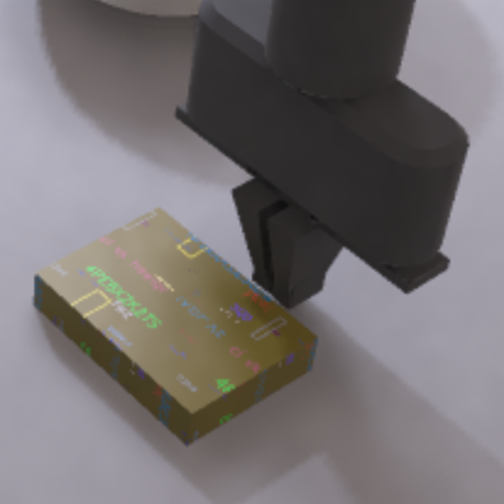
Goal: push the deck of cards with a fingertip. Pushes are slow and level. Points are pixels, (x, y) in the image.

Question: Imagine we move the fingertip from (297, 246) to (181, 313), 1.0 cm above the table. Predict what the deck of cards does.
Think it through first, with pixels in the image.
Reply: In the image, it goes mostly left.
The center of mass is at (172, 321).
The push's line passes through the center of mass.
Pushing left, through the center of mass, slides it with almost no turn.
Answer: It slides along with almost no turn.
